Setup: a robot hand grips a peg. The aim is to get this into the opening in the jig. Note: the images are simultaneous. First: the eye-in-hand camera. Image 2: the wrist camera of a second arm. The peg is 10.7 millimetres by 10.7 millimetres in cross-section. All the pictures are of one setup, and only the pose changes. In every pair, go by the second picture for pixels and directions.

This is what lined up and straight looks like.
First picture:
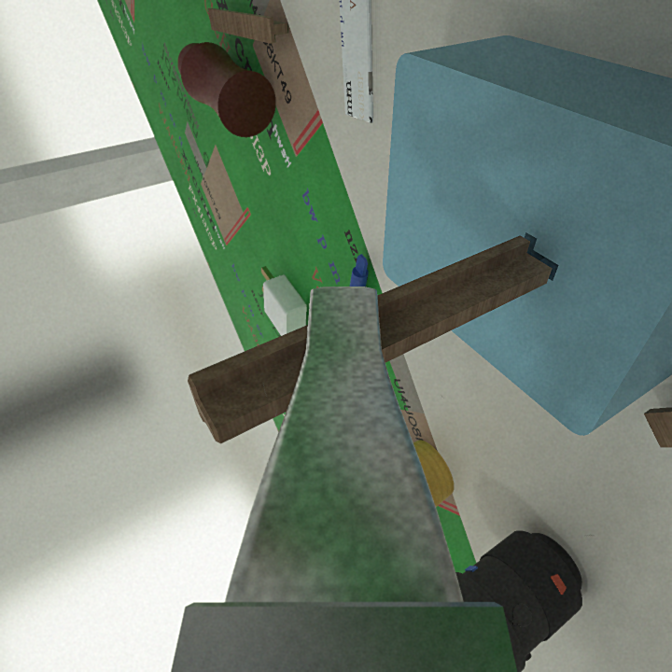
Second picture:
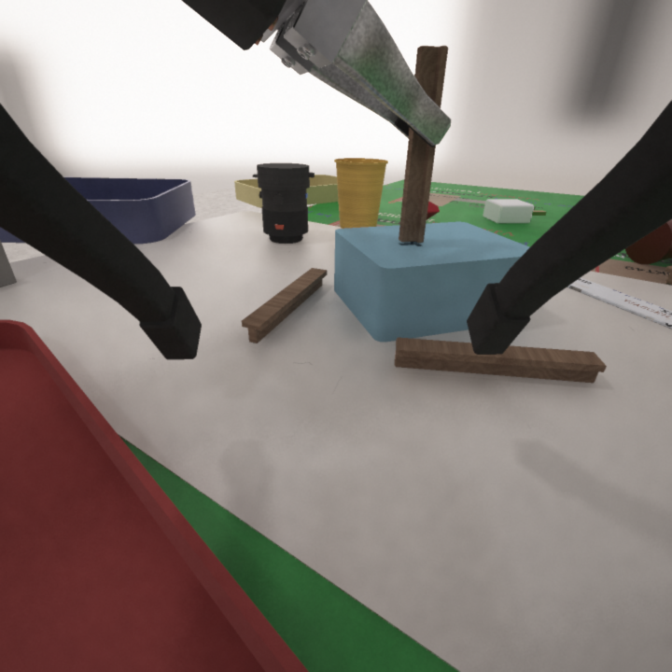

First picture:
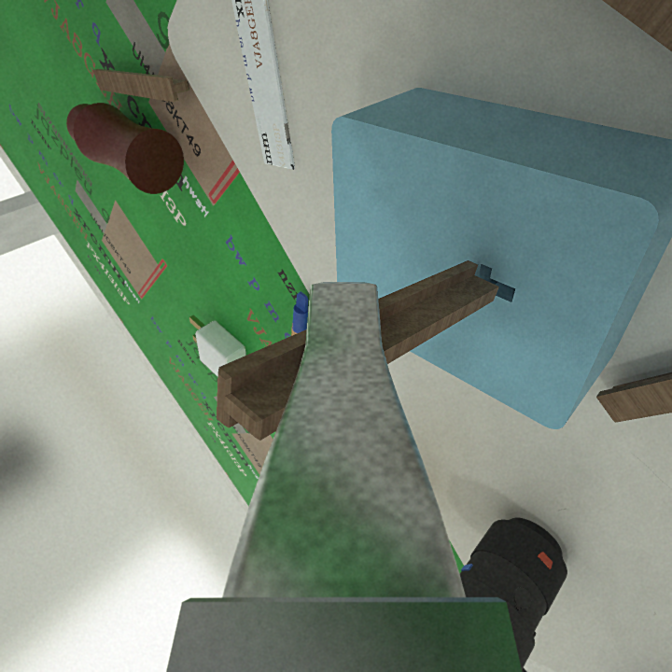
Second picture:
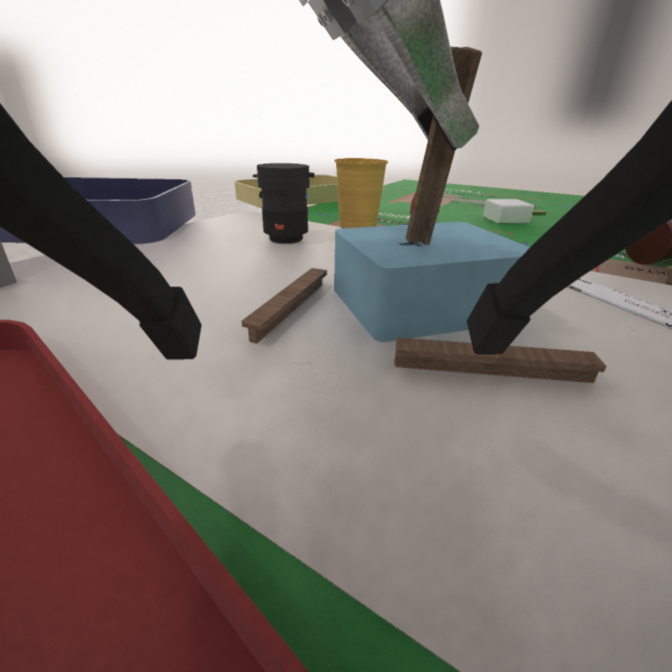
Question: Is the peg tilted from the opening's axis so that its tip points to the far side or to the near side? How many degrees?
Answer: Far side, 12°
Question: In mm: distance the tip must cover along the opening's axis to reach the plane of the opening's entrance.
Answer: 1.3 mm

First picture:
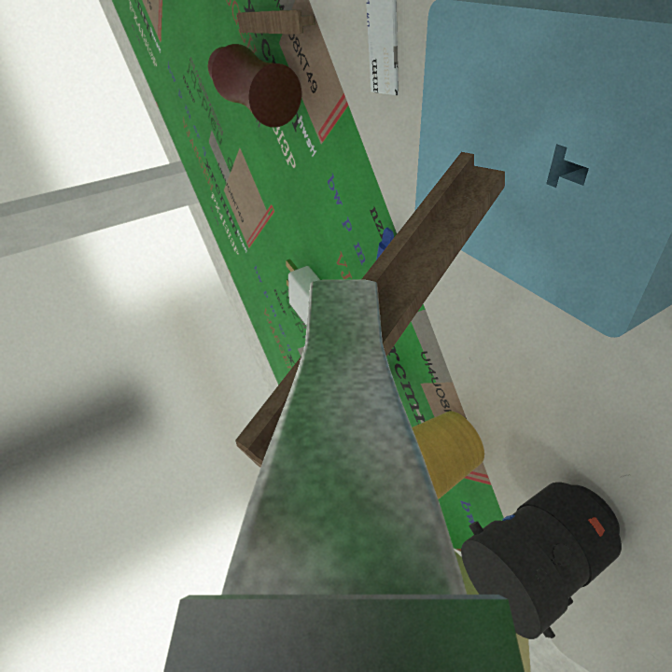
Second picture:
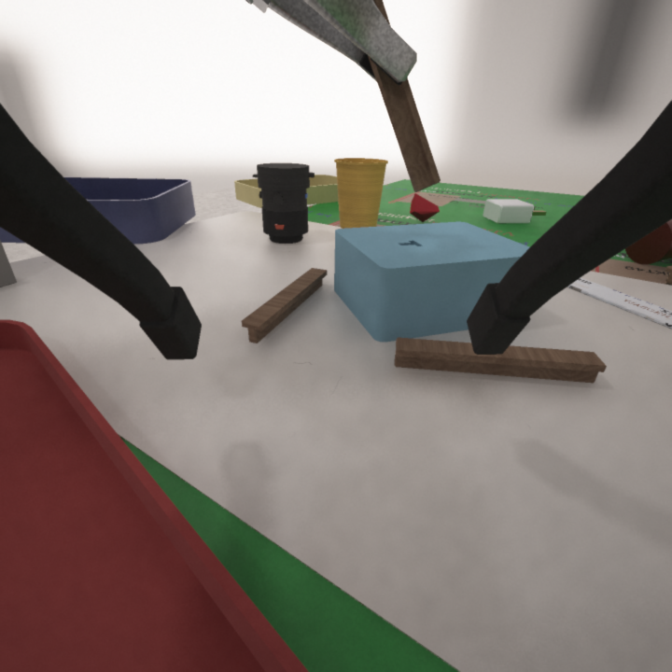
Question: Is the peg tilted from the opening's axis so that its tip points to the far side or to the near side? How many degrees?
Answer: Near side, 6°
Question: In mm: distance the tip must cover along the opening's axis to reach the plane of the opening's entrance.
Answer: 28.7 mm

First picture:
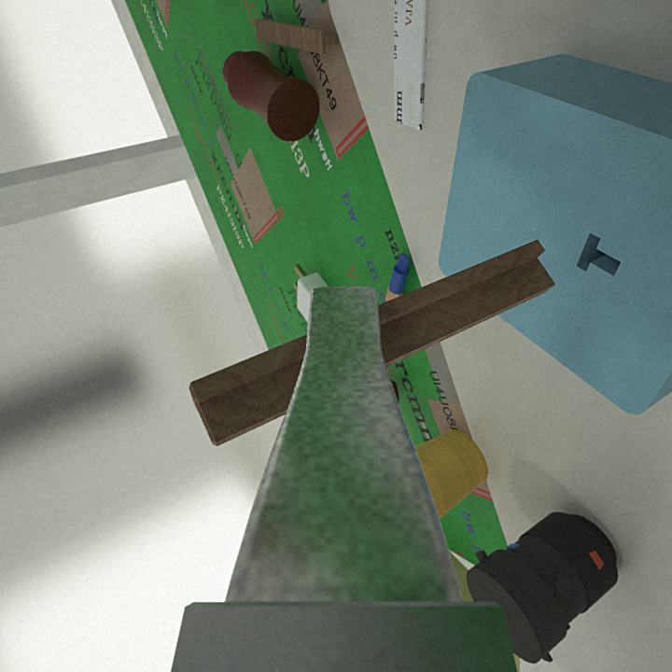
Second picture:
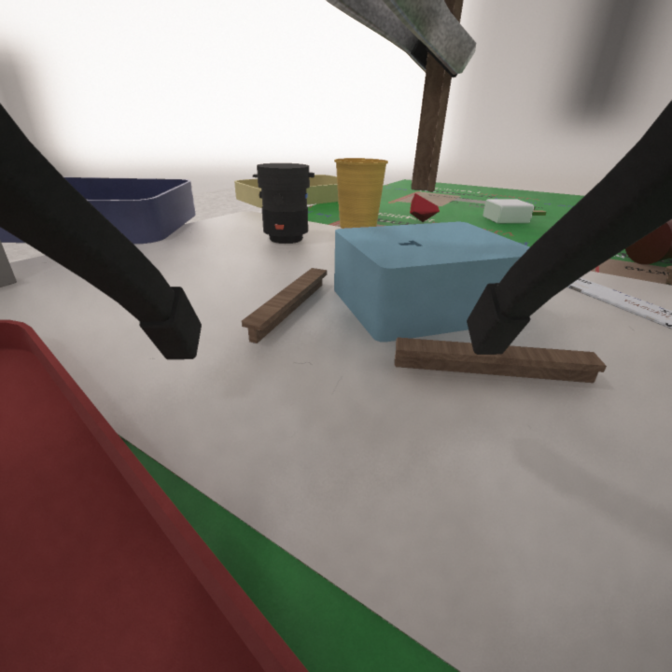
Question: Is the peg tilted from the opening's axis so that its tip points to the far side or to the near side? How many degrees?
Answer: Near side, 2°
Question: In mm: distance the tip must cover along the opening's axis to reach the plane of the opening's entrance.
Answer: 28.1 mm
